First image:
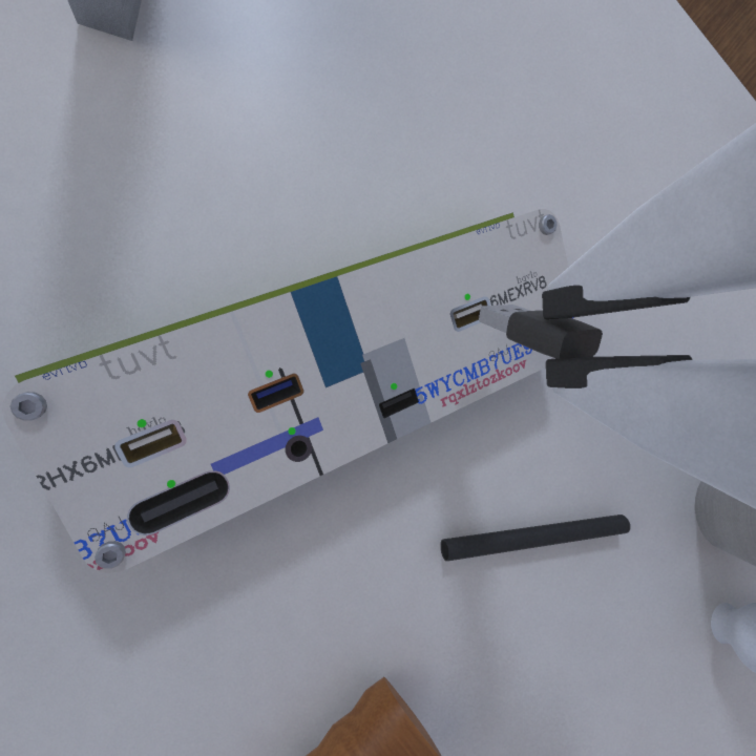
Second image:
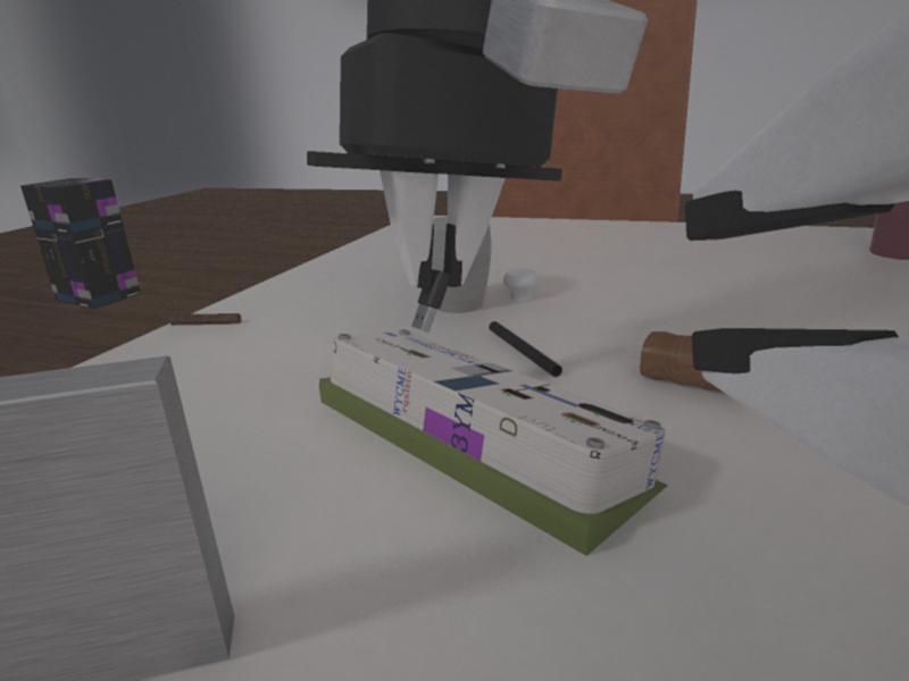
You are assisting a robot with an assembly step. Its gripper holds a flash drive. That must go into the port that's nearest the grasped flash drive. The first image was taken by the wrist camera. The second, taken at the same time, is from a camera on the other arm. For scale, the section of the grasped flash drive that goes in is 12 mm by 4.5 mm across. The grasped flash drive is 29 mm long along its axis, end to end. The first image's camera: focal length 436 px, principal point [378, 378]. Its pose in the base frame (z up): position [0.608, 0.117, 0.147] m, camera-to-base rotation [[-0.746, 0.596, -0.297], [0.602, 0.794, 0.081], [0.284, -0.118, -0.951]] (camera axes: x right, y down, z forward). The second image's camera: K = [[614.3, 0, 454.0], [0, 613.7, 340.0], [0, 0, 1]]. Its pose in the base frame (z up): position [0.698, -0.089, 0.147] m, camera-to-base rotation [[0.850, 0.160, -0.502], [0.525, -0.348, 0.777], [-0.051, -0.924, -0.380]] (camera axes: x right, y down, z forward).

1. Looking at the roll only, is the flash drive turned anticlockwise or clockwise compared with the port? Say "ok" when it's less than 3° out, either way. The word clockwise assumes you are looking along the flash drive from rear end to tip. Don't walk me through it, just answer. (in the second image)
clockwise

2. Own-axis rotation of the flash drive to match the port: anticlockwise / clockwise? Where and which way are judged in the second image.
anticlockwise

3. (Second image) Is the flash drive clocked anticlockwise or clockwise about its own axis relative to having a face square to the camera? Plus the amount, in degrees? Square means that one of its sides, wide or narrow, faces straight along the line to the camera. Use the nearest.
27° anticlockwise

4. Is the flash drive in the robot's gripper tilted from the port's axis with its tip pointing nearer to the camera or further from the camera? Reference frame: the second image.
nearer

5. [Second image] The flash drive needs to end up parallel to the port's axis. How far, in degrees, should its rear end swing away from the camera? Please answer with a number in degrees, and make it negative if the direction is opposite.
-12

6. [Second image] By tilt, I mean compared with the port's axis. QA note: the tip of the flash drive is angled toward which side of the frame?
Left

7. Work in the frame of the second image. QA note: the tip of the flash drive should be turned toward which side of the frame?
Right

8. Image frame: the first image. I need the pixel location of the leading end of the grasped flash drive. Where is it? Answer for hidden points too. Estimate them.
[495, 312]

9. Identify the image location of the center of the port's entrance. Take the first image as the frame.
[471, 313]

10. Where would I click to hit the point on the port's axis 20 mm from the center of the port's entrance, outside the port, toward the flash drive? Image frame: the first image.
[514, 311]

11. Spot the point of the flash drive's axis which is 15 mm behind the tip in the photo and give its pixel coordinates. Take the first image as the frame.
[534, 327]

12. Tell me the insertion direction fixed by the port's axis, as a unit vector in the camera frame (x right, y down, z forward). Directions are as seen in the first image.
[-0.37, -0.11, 0.92]

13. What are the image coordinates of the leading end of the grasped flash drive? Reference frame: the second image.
[420, 329]

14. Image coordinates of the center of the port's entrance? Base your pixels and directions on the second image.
[417, 353]

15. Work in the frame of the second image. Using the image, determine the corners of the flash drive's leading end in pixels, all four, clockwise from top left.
[410, 326], [418, 329], [429, 333], [421, 330]

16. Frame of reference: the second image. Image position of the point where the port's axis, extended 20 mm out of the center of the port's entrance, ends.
[421, 313]

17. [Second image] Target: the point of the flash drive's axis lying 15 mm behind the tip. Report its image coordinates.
[430, 300]

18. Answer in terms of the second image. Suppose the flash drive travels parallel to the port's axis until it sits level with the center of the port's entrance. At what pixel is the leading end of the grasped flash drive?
[417, 353]

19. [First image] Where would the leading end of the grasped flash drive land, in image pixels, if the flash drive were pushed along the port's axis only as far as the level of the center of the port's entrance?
[471, 313]
